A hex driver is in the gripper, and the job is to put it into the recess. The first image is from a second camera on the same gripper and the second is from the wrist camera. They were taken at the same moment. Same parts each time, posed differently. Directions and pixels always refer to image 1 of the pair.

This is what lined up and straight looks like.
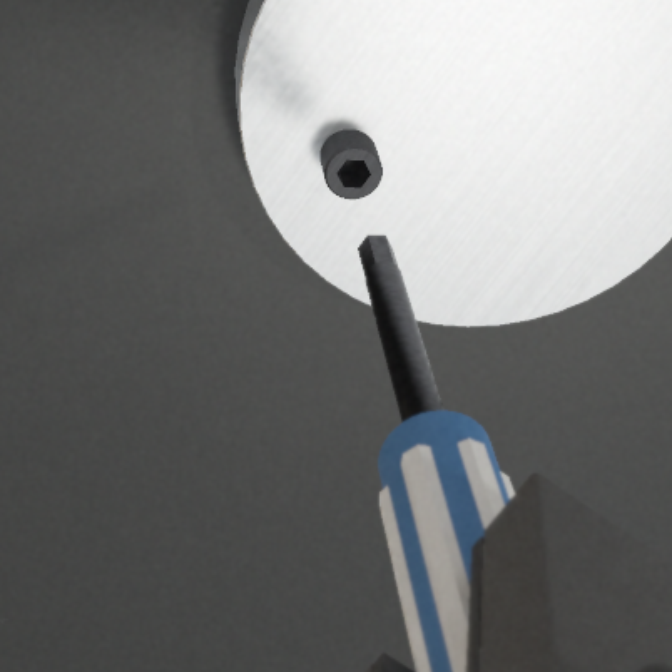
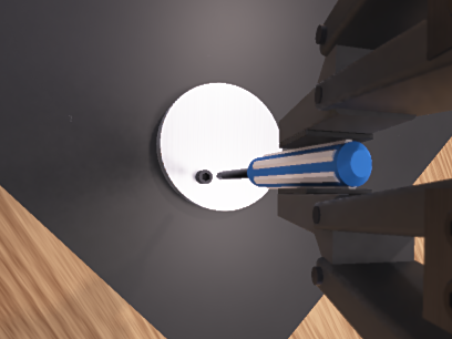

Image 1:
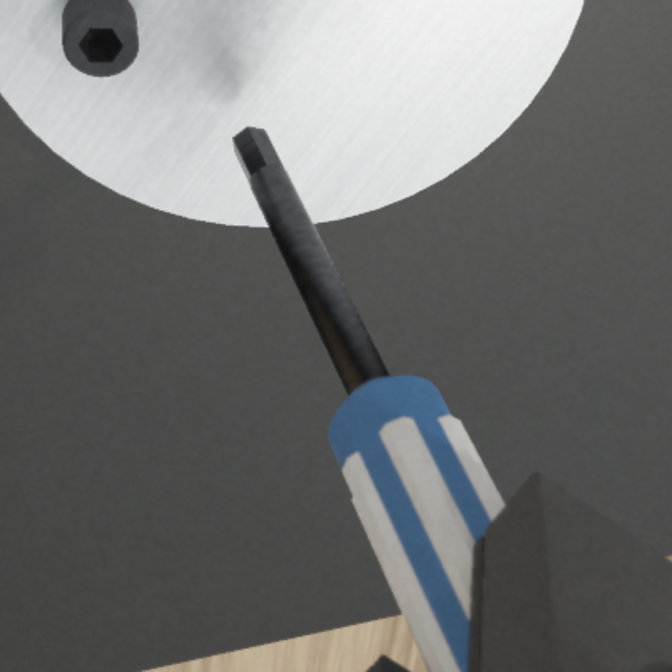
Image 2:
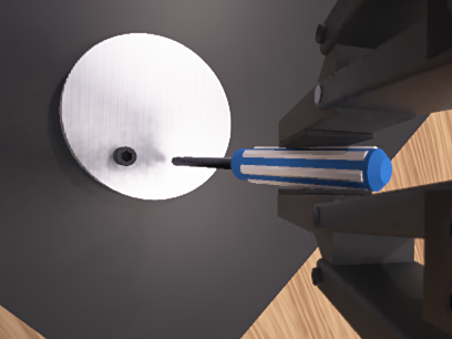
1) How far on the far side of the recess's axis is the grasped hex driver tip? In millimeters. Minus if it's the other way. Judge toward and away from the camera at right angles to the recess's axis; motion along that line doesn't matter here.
16.5

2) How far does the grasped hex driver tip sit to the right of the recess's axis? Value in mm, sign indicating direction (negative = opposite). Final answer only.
18.7

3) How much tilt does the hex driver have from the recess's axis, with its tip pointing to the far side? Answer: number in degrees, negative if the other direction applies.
-8

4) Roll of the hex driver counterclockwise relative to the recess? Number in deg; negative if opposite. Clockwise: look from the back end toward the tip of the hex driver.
-18

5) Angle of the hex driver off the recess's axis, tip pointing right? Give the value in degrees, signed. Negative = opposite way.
-10

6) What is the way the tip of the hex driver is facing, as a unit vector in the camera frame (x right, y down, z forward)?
[-0.40, -0.64, 0.66]

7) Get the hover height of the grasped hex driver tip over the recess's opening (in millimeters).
2.5

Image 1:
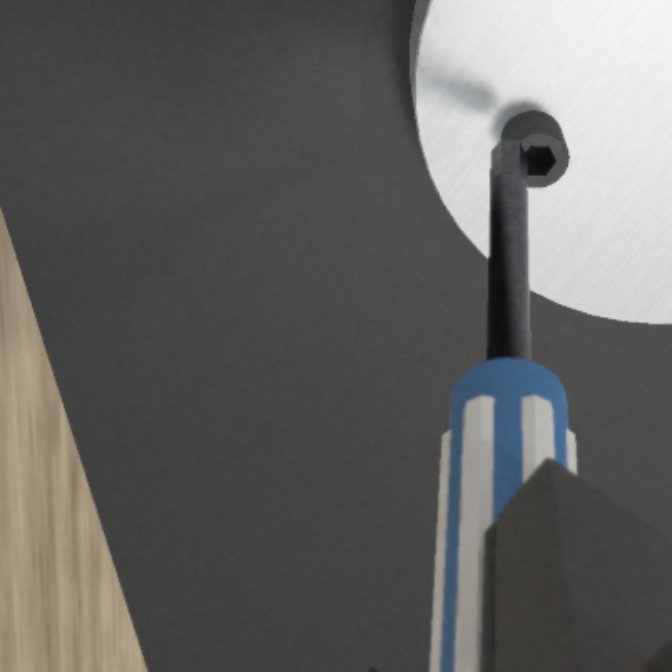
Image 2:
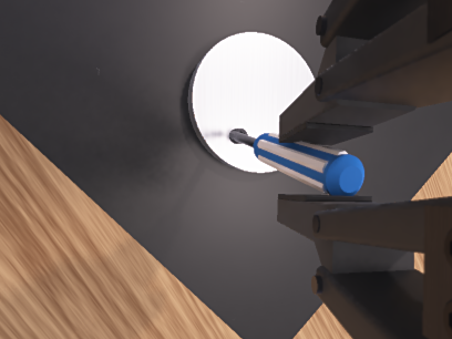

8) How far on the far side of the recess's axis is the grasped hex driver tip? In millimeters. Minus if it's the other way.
-5.0

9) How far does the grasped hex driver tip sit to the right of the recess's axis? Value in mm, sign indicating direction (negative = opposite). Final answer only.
-4.1

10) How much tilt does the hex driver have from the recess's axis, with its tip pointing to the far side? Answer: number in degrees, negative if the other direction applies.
-4

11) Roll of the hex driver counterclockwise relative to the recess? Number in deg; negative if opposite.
-1

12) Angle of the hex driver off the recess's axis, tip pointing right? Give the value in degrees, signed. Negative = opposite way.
8

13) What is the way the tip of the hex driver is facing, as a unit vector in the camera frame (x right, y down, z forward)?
[0.00, -0.59, 0.80]

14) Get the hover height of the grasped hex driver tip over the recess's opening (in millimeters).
4.1

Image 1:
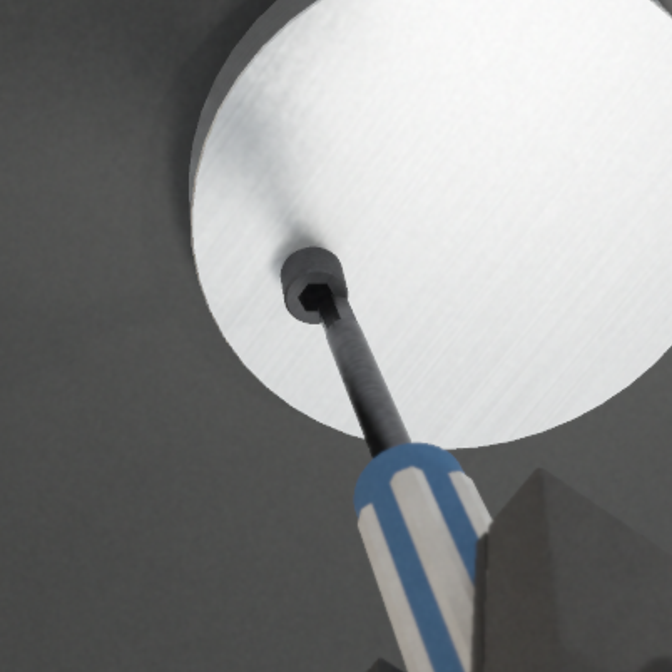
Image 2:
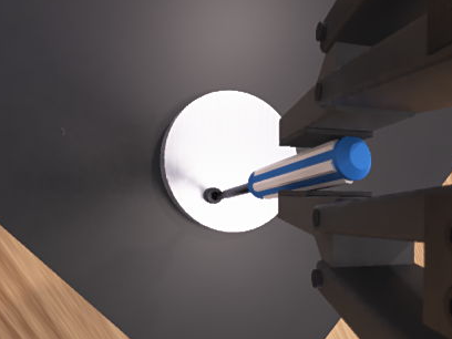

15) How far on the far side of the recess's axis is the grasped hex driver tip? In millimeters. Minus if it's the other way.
2.3

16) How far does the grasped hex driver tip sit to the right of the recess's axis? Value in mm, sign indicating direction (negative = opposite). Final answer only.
2.3

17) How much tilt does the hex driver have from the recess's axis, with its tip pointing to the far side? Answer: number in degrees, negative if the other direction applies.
5

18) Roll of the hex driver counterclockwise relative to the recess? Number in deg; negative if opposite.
-16

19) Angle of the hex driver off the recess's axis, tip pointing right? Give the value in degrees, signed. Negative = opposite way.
-4

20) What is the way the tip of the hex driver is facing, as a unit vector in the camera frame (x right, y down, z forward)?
[-0.27, -0.37, 0.89]

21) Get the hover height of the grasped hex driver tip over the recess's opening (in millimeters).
0.8
